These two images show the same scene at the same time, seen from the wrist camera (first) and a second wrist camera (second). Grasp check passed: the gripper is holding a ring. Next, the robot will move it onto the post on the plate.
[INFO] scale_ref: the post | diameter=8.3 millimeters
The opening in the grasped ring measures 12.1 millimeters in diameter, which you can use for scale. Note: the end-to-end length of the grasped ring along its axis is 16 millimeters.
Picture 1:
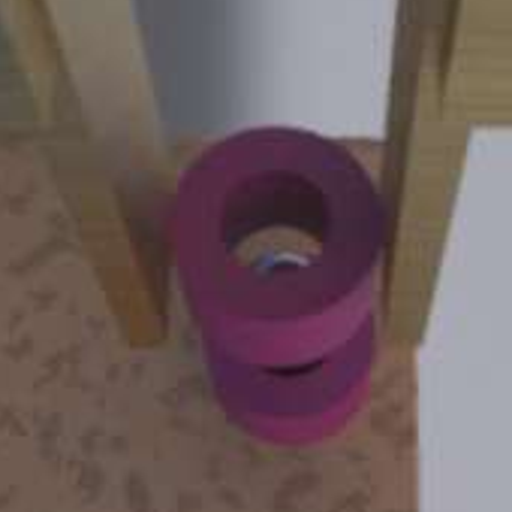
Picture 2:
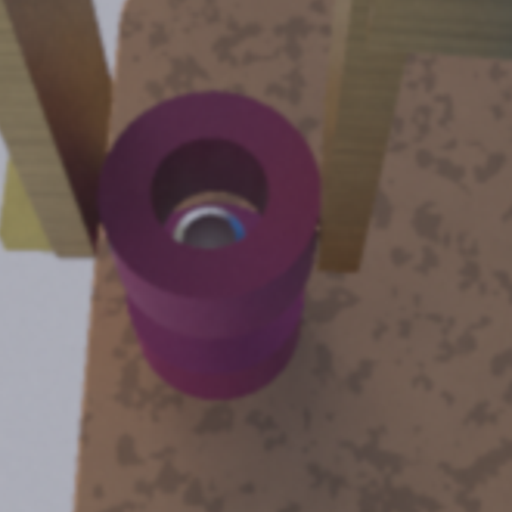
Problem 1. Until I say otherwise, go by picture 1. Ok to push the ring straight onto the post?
Yes. It's lined up and straight, so slide it straight on.
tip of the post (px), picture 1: x=285, y=283
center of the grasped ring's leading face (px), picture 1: x=279, y=274
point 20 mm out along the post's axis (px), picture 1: x=280, y=214
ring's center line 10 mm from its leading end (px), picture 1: x=276, y=241
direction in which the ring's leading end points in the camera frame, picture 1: [0.00, 0.20, 0.98]
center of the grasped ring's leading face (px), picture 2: x=214, y=241
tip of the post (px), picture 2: x=209, y=238
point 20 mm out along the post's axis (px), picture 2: x=201, y=172
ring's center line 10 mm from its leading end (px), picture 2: x=211, y=211
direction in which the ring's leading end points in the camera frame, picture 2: [0.00, 0.20, 0.98]
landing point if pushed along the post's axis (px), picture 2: x=215, y=244
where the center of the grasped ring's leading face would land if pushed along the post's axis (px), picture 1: x=279, y=277
